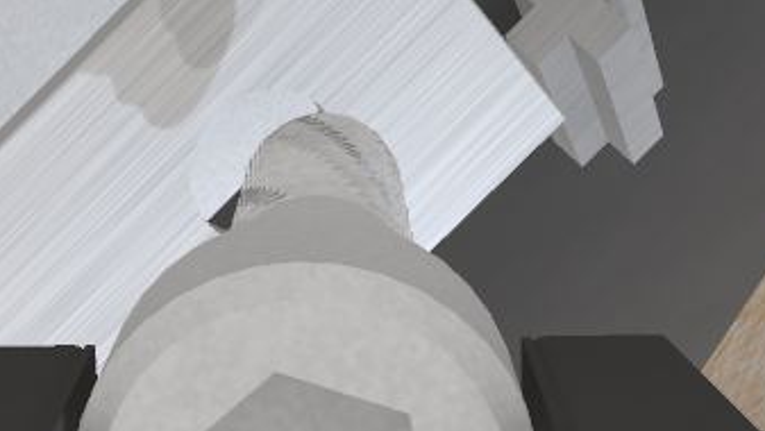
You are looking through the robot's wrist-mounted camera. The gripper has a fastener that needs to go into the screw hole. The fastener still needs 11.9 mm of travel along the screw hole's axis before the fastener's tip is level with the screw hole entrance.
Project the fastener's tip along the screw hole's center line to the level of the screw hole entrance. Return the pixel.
(292, 161)
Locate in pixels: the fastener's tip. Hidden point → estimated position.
(323, 189)
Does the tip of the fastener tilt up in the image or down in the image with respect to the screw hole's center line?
Down
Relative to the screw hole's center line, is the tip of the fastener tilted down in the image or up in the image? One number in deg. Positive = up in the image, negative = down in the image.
-8
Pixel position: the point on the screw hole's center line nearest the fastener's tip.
(298, 197)
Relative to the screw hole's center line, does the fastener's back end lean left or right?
Left
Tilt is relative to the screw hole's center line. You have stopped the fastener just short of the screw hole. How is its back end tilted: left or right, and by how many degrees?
Left, 21°
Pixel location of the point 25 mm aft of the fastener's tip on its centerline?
(320, 232)
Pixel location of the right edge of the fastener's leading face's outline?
(395, 186)
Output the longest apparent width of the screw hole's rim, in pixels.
163
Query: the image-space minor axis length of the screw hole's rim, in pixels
146
